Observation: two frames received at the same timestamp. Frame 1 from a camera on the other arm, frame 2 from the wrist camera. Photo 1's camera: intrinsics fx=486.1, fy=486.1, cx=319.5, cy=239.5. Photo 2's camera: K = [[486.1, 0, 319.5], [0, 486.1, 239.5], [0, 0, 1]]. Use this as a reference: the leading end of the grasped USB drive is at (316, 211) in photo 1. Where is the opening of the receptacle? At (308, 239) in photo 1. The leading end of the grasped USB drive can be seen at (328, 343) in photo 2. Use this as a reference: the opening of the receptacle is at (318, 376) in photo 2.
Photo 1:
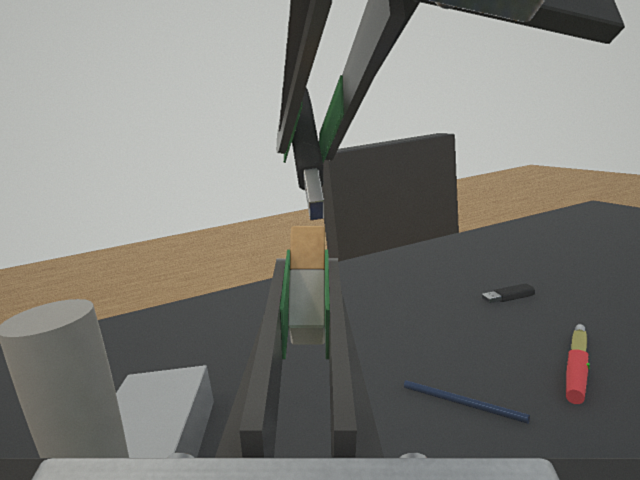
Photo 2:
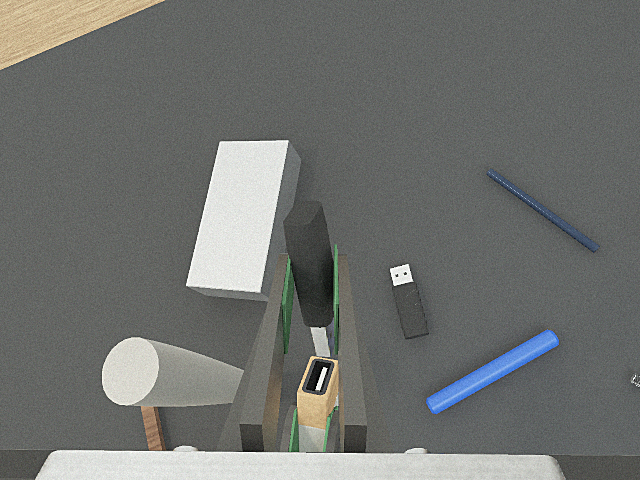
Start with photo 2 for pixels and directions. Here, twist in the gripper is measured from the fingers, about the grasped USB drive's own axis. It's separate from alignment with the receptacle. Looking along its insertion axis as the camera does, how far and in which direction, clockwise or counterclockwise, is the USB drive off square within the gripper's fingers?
It's 14° clockwise off square in the fingers.
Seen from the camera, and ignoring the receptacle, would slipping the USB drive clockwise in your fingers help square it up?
No
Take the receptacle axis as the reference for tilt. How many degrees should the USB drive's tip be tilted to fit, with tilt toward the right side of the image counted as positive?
-9°
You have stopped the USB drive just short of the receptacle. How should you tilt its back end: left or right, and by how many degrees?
Right, 9°
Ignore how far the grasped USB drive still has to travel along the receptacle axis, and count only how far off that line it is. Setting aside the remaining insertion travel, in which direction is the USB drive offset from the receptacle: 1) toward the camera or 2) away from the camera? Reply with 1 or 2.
2
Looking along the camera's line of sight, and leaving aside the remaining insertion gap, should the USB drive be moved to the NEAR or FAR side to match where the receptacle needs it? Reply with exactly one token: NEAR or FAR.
NEAR
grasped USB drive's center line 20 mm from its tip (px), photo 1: (307, 158)
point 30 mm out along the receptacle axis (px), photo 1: (309, 156)
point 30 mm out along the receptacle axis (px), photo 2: (318, 296)
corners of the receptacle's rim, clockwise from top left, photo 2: (315, 360), (331, 363), (321, 392), (305, 389)
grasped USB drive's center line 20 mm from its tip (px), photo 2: (317, 289)
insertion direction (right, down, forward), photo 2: [0.00, 0.87, 0.49]
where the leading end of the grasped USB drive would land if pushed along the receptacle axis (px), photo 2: (328, 371)
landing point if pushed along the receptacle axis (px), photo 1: (316, 243)
